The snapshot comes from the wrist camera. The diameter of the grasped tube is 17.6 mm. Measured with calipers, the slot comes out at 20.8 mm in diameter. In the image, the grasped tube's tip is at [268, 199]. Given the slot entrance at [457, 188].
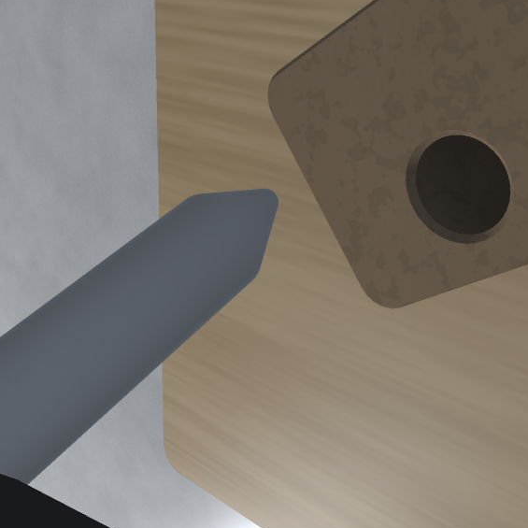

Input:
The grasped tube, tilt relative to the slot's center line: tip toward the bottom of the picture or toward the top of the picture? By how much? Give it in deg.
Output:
9° up
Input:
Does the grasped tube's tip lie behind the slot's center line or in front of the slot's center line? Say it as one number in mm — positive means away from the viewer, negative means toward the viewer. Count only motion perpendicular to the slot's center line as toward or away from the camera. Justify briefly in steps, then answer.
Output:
Tip at [268, 199], slot at [457, 188]
Gap along the axis ≈ 40.1 mm
Pushed straight in, it lands at [392, 136]
Its miss has a component of 31.7 px away from the viewer
Scale that way ≈ 4.2 px/mm
Offset = 31.7 / 4.2 = 7.5 mm
Answer: +7.5
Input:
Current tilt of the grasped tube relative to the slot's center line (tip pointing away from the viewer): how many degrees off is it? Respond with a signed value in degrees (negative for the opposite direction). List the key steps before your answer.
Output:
If it were straight, the grasped tube would be seen about 45° from end-on
It's seen about 43° from end-on
Its rear end leans 45 - 43 = 2° toward the viewer, so its tip points away from the viewer
Answer: +2
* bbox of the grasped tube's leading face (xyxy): [257, 188, 278, 210]
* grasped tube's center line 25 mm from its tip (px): [184, 268]
